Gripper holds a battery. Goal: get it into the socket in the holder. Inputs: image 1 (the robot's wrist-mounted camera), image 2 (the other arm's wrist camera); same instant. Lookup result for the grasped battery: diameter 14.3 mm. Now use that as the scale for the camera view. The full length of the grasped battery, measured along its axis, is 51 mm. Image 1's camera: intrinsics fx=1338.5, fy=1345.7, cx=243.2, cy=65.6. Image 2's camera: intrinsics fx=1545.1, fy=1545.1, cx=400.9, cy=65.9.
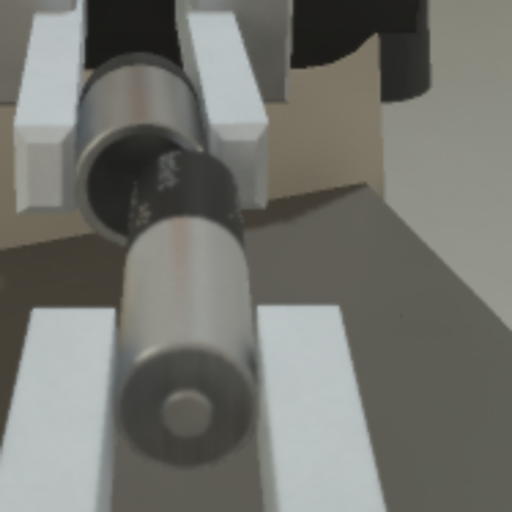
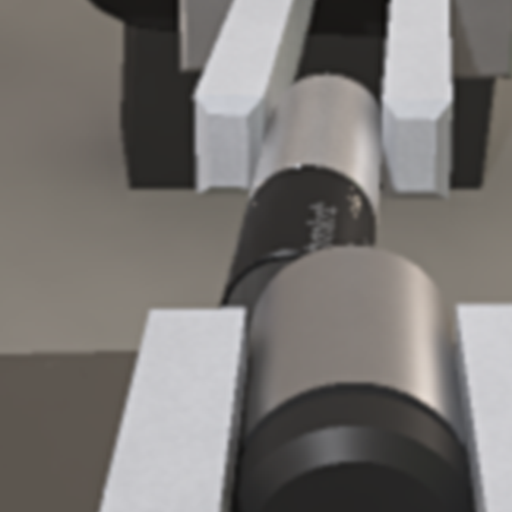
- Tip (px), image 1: (185, 198)
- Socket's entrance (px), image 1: (143, 186)
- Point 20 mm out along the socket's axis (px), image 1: (147, 252)
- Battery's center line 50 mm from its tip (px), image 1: (186, 408)
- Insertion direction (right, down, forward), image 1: [-0.10, -0.31, 0.95]
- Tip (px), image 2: (293, 321)
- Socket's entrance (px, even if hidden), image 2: (351, 334)
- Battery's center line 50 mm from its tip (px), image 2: (327, 127)
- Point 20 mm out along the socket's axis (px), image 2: (350, 240)
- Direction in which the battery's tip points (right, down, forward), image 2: [-0.02, 0.33, -0.94]
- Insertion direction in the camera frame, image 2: [0.03, 0.33, -0.94]
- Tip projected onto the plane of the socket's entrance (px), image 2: (292, 339)
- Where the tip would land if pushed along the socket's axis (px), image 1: (184, 188)
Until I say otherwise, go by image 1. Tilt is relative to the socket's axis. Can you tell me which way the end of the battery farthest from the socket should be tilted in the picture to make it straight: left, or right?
Right
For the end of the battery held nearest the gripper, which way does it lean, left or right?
left
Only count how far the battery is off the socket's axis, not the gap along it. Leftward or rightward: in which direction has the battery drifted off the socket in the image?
Rightward
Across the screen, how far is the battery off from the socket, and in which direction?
5.4 mm to the right
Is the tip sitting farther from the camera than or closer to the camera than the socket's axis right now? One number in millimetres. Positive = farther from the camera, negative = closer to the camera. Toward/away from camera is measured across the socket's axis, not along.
0.9
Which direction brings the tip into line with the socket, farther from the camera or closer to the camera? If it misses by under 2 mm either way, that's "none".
none
